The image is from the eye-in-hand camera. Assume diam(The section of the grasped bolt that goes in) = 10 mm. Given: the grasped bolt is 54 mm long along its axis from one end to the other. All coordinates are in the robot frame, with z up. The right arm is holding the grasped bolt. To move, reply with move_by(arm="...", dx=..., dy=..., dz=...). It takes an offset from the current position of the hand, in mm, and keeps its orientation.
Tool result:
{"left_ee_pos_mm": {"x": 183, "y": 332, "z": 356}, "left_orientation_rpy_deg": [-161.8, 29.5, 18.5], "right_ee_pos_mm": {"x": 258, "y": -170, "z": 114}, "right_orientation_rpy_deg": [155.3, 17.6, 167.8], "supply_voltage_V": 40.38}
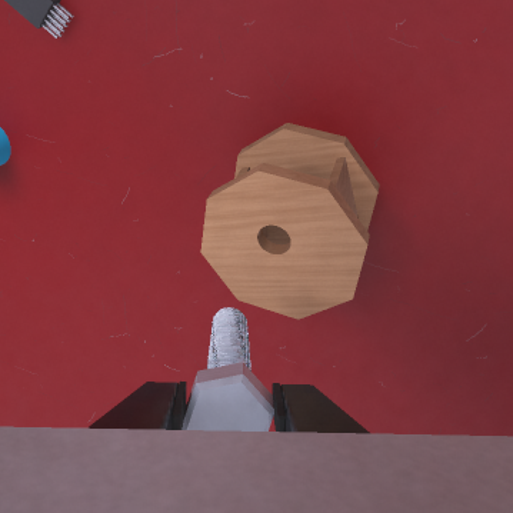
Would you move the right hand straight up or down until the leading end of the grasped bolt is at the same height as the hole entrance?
move_by(arm="right", dx=0, dy=0, dz=-35)
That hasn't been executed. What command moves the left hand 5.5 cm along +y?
move_by(arm="left", dx=0, dy=55, dz=0)
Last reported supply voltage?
40.38 V
